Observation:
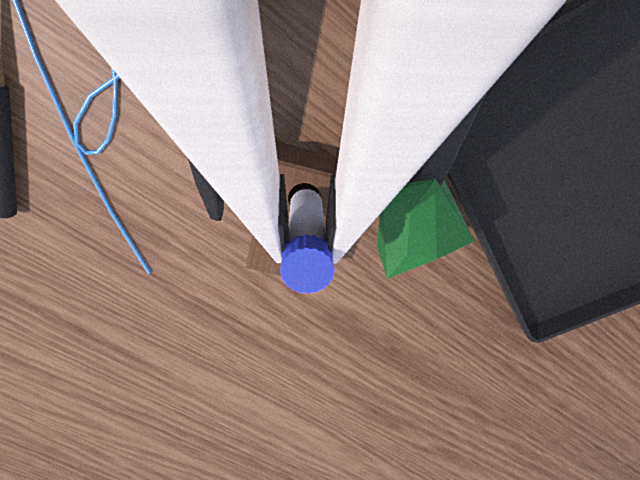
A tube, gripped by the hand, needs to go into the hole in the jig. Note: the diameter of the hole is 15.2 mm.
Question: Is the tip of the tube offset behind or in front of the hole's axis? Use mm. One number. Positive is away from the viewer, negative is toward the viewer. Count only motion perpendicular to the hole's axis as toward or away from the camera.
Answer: 1.1
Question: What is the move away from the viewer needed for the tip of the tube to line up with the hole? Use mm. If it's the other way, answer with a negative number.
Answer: -1.1
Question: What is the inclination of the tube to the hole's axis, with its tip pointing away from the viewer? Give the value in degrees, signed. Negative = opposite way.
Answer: 0
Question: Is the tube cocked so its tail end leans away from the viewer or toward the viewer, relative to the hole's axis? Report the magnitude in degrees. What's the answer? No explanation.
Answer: 0 degrees
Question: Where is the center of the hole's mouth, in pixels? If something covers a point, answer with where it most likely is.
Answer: [304, 198]
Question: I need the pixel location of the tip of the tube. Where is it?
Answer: [306, 203]
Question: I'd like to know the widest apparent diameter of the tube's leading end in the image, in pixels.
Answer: 29
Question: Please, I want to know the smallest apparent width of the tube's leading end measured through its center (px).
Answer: 26
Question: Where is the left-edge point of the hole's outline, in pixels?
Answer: [287, 197]
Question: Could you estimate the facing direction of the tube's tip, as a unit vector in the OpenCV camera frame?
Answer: [-0.03, -0.48, 0.88]
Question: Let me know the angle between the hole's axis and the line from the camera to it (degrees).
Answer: 23
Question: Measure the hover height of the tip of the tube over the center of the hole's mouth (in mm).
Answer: 2.4
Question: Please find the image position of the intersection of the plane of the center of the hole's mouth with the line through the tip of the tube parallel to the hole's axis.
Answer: [306, 201]
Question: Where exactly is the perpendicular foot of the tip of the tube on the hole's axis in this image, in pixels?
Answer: [304, 200]
